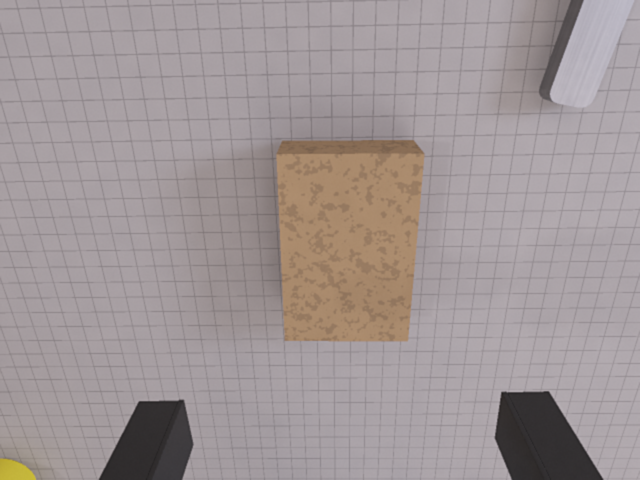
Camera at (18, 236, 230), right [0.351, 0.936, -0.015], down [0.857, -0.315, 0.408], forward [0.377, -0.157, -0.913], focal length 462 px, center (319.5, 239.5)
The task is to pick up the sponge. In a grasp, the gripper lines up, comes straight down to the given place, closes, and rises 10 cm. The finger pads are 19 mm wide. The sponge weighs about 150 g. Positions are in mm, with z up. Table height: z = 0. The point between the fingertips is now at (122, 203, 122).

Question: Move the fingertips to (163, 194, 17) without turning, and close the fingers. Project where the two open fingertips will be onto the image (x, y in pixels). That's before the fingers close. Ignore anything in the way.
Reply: (262, 332) and (433, 327)

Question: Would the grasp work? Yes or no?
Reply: Yes

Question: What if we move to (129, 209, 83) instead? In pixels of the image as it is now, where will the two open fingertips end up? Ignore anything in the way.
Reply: (238, 354) and (482, 348)

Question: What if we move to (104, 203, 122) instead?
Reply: (162, 380) and (484, 371)

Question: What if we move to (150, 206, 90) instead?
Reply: (252, 408) and (494, 402)

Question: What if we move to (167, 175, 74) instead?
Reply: (210, 425) and (420, 421)

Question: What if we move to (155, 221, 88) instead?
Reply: (291, 404) and (532, 399)

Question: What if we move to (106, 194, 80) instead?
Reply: (180, 313) and (427, 305)

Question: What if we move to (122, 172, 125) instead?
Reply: (101, 452) and (402, 446)
